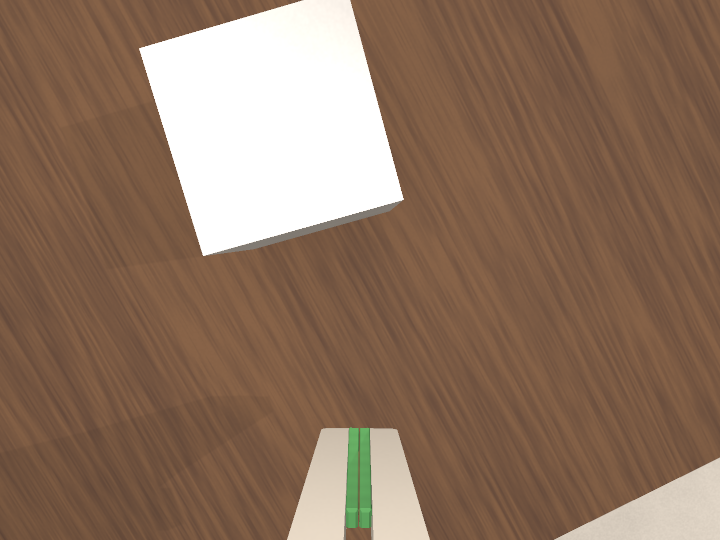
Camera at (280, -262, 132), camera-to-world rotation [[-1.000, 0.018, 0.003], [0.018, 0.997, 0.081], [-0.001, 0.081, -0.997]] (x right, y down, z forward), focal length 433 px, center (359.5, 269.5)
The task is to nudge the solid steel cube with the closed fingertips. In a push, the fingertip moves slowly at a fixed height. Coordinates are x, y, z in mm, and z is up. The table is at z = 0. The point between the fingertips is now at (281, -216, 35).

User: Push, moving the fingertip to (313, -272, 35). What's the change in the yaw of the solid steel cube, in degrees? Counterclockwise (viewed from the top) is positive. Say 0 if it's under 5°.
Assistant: -26
